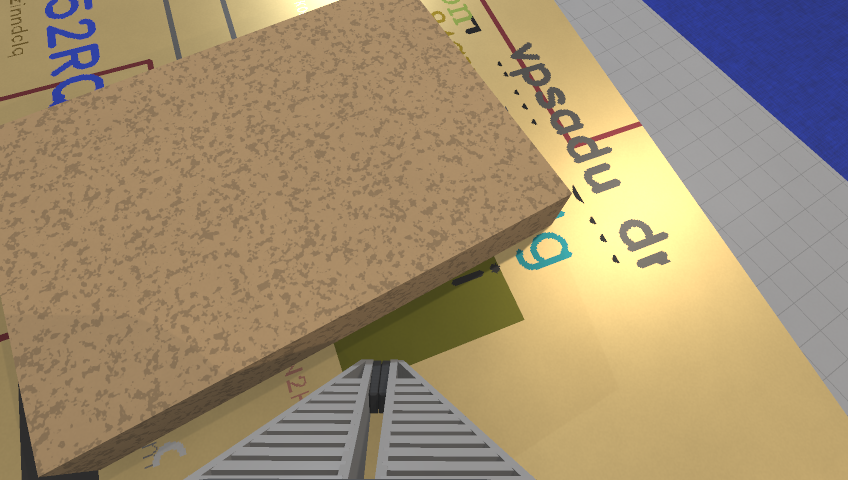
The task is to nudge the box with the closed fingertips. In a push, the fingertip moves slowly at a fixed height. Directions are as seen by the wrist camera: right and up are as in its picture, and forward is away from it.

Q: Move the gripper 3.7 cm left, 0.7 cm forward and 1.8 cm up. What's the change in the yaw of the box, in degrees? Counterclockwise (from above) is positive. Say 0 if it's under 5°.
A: -13

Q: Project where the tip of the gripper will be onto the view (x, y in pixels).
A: [264, 303]

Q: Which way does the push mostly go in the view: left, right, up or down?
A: left

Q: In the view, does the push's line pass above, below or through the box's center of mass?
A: Below it
